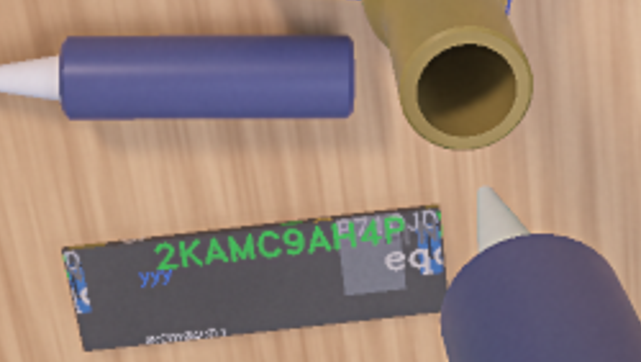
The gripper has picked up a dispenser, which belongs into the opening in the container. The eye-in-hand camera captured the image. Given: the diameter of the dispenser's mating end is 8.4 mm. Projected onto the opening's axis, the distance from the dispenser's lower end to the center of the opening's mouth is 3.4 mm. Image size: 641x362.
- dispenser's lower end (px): (485, 193)
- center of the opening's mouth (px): (466, 91)
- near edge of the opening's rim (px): (452, 46)
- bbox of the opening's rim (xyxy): [416, 43, 516, 137]
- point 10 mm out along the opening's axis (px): (480, 133)
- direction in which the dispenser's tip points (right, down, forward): [-0.04, -0.41, 0.91]
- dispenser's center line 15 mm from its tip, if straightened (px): (508, 271)
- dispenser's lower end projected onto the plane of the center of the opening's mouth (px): (480, 178)

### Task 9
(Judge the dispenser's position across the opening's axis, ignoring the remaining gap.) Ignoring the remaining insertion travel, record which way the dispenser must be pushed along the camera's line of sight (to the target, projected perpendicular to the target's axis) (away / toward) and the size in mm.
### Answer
Toward, 9.4 mm

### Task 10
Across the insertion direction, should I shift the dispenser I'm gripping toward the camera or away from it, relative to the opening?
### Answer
I should shift it toward the camera.

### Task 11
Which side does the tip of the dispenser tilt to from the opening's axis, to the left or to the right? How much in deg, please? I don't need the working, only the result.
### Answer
2° left

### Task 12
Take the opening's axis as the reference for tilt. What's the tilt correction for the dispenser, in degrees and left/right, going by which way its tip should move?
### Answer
2° right
